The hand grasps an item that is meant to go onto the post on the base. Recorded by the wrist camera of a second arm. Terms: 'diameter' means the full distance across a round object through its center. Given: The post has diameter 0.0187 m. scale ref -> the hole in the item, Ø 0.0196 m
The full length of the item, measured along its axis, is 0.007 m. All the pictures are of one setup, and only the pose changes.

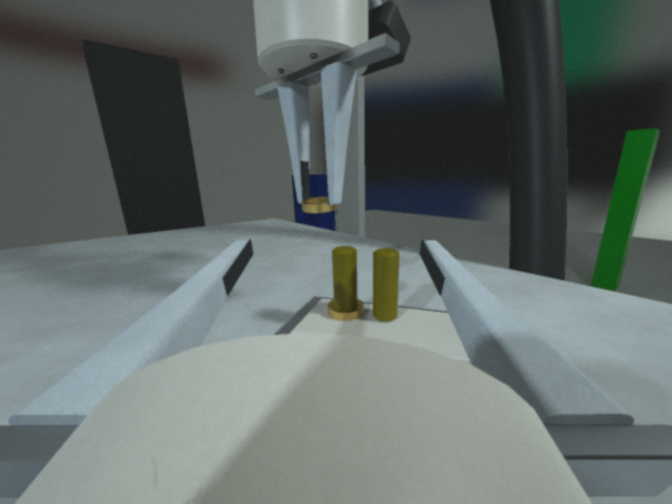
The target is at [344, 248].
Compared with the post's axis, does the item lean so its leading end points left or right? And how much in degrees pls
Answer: Right, 3°
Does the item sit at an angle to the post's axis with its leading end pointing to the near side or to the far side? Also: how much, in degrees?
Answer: Far side, 7°
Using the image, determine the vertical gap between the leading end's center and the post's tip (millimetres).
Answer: 26.3 mm

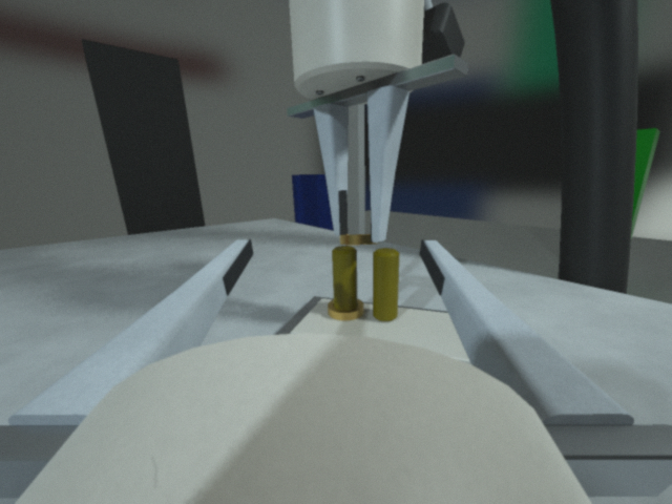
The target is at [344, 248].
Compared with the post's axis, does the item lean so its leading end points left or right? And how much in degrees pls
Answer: 0°
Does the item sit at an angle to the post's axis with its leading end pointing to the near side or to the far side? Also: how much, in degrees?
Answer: Near side, 10°
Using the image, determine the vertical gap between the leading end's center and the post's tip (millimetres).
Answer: 3.8 mm

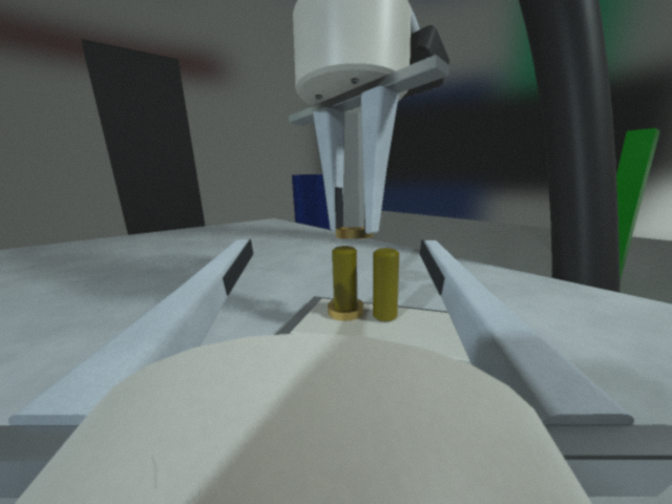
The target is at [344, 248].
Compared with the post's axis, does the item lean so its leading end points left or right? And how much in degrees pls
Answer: Left, 1°
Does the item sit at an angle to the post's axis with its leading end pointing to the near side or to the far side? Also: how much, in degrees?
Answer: Near side, 6°
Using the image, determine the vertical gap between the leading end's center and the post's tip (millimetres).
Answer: 6.7 mm

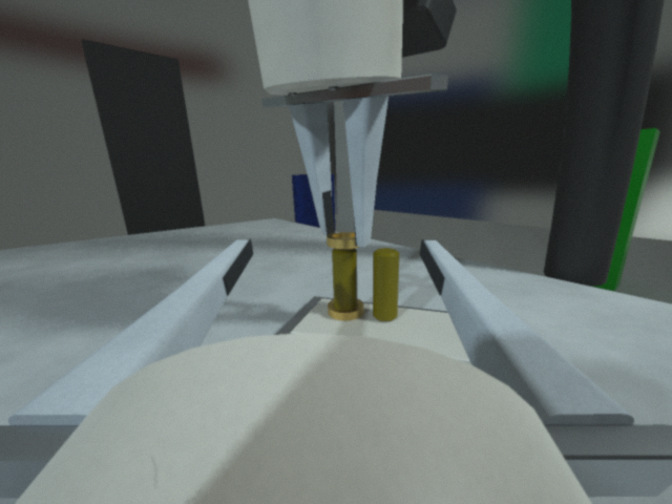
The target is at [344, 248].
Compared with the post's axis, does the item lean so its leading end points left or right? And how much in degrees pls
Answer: 0°
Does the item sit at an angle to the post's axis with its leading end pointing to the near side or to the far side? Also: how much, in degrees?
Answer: 0°
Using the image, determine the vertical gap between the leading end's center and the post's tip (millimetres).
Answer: 2.6 mm

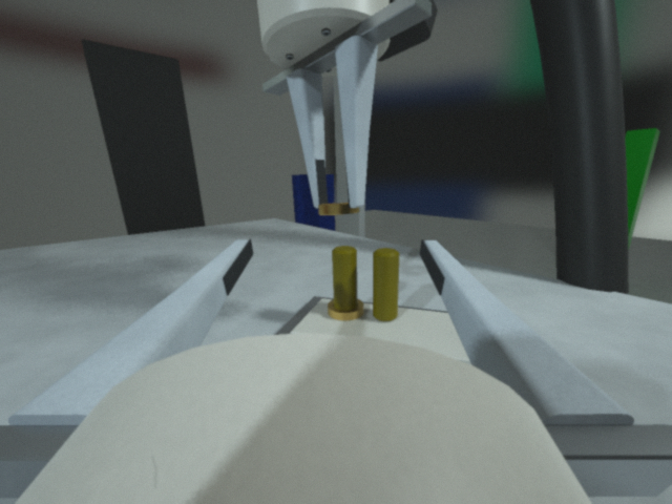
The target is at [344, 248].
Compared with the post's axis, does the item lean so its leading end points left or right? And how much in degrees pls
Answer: Right, 2°
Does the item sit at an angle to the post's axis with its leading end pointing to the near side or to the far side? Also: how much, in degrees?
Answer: Near side, 3°
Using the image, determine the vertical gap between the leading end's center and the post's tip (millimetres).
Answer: 26.1 mm

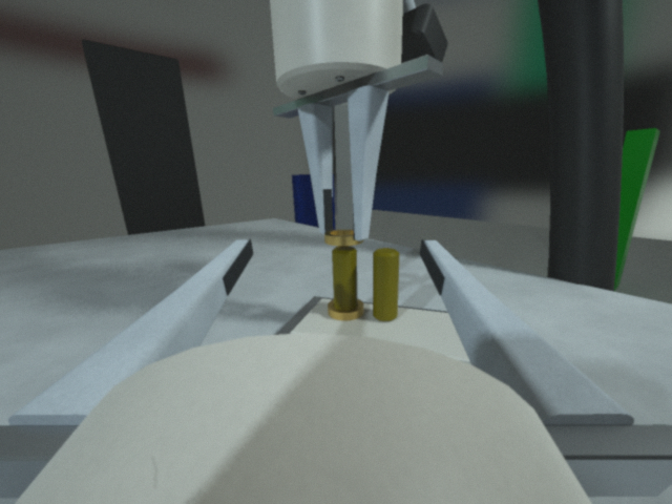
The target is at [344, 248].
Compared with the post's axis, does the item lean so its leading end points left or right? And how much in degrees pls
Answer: 0°
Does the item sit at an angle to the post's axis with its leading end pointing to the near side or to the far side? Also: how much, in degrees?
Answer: 0°
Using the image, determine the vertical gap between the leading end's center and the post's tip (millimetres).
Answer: 4.9 mm

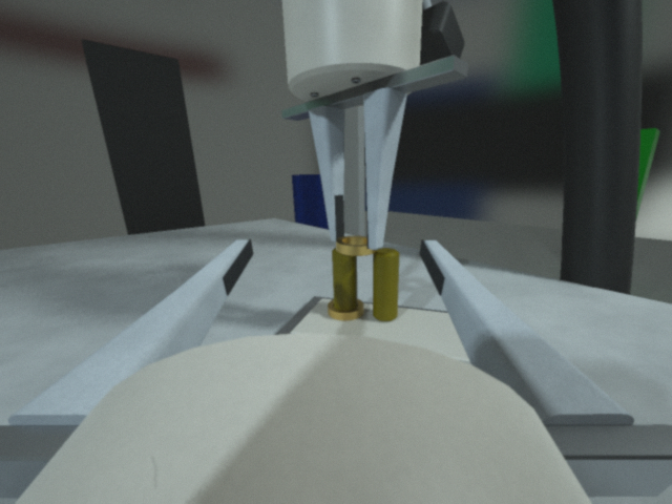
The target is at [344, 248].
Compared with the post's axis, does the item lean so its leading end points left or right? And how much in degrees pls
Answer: Left, 2°
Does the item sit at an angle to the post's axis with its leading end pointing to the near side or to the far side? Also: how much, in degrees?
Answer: Far side, 3°
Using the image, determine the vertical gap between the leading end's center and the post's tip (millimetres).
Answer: 1.0 mm

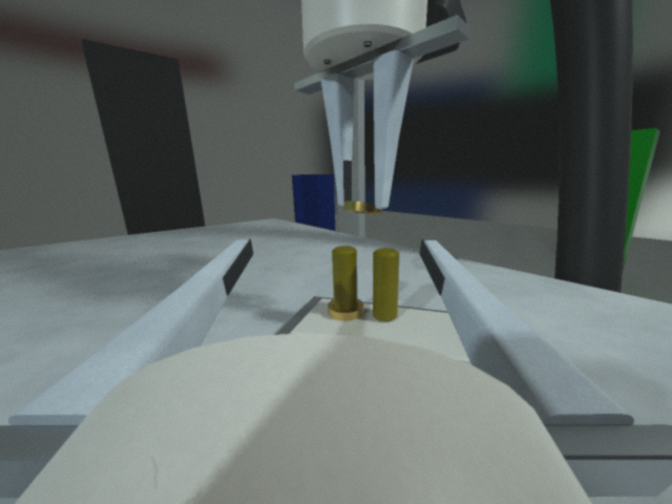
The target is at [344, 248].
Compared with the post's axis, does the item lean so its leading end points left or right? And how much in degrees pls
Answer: Left, 7°
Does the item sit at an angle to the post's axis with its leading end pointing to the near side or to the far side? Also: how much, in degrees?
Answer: Near side, 9°
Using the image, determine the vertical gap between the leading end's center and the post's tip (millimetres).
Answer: 24.6 mm
